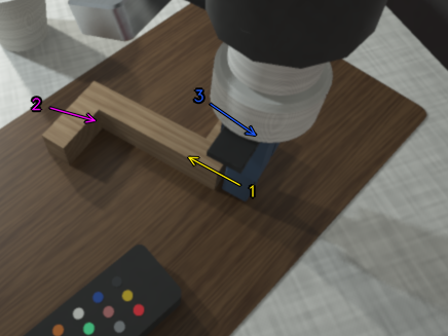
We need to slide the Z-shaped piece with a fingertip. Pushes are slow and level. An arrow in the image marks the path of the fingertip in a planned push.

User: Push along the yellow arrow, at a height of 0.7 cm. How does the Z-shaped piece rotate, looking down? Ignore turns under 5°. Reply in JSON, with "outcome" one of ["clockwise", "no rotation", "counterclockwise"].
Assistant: {"outcome": "no rotation"}
